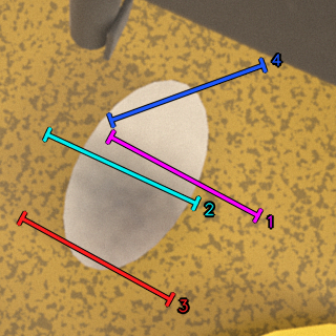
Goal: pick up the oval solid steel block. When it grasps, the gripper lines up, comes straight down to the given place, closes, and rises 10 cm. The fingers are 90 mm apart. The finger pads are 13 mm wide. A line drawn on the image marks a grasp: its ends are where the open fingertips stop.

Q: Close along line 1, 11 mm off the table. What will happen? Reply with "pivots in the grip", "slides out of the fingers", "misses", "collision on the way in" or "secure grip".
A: collision on the way in
